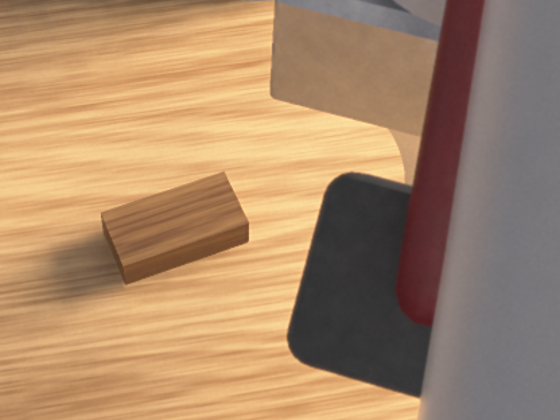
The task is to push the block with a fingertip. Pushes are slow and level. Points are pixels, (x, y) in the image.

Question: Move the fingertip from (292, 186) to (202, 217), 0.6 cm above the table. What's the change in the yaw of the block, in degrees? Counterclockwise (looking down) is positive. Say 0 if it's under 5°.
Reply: 0
